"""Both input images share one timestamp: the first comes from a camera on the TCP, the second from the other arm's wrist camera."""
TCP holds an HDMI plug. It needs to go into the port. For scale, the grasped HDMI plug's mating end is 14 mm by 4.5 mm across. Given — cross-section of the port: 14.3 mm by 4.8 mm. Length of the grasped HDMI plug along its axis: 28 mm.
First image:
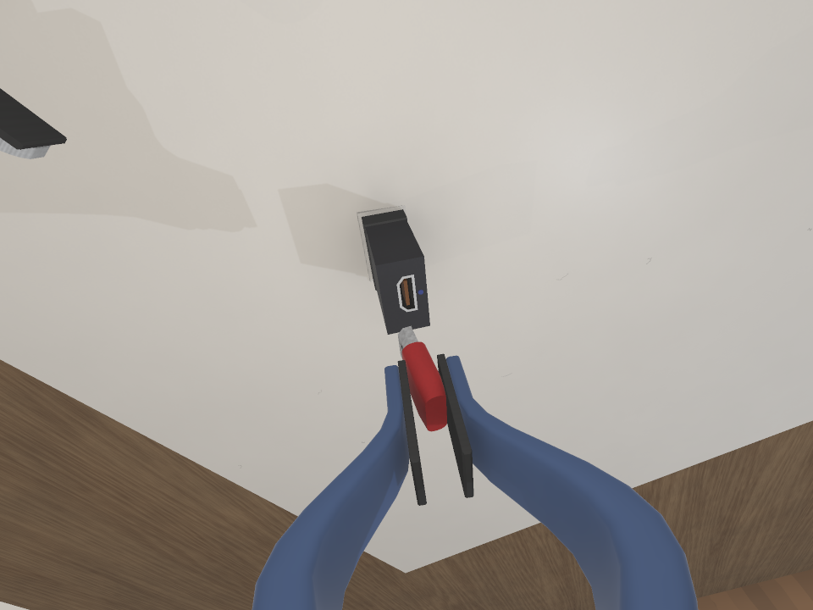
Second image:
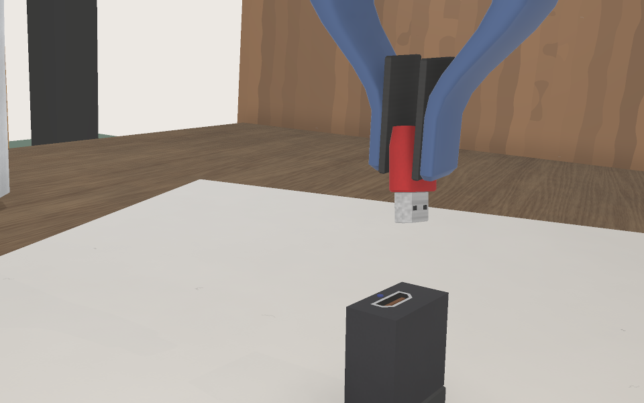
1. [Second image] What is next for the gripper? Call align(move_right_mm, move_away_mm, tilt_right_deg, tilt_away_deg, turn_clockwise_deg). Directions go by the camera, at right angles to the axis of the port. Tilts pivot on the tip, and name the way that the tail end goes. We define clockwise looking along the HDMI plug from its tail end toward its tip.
align(-5.0, 2.8, 2, -8, 0)
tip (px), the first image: x=405, y=342
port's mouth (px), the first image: x=407, y=294
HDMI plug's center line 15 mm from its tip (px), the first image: x=421, y=378
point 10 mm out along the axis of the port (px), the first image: x=412, y=310
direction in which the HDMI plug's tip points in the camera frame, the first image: [-0.30, -0.63, 0.71]
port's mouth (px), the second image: x=394, y=299
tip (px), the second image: x=413, y=221
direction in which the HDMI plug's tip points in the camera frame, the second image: [0.01, 1.00, 0.03]
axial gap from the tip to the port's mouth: 25.5 mm
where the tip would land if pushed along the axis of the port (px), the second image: x=410, y=303
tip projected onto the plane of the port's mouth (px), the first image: x=392, y=297
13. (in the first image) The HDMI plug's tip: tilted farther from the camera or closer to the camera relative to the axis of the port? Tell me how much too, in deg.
7 degrees closer
